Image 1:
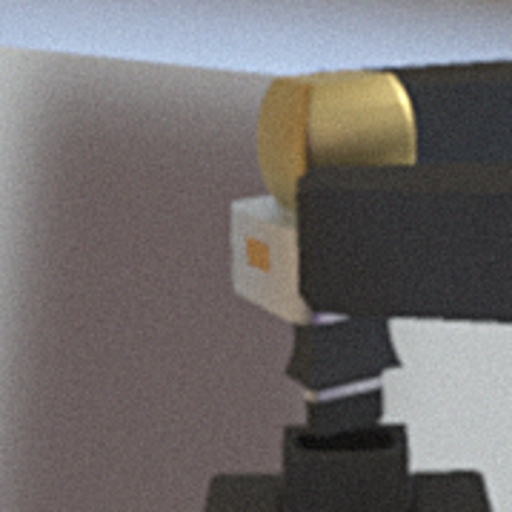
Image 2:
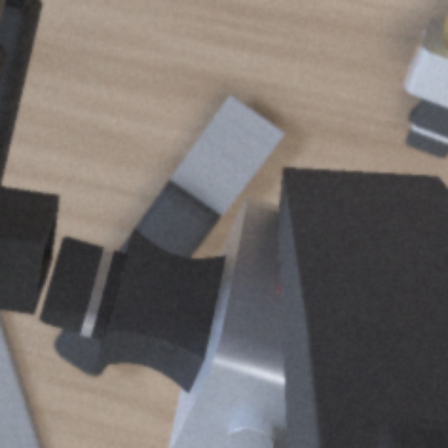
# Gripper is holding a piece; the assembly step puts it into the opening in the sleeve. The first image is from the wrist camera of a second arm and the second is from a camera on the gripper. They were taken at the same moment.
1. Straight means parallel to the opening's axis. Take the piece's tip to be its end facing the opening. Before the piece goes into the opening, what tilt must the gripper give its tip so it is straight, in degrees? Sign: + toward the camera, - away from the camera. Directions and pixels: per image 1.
-9°
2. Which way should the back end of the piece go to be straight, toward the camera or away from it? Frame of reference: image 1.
Toward the camera, by 9°.
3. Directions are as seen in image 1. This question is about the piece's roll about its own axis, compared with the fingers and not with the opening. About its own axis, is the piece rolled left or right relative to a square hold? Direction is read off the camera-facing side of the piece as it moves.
right
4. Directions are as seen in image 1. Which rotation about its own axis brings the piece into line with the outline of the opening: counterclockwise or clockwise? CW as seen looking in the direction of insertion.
clockwise
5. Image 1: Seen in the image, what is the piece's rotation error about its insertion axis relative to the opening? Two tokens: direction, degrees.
anticlockwise 30
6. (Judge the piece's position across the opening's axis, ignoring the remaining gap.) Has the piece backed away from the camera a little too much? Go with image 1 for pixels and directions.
Yes
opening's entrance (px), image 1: [345, 440]
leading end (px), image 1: [346, 425]
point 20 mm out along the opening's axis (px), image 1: [341, 290]
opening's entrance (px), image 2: [47, 252]
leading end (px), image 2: [50, 277]
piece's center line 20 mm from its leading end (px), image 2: [232, 331]
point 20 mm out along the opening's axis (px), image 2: [238, 281]
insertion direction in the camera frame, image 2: [-0.99, -0.15, 0.01]
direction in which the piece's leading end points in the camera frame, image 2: [-0.96, -0.28, -0.07]
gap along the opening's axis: 0.6 mm
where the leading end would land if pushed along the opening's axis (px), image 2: [44, 276]
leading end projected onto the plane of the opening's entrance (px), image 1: [346, 429]
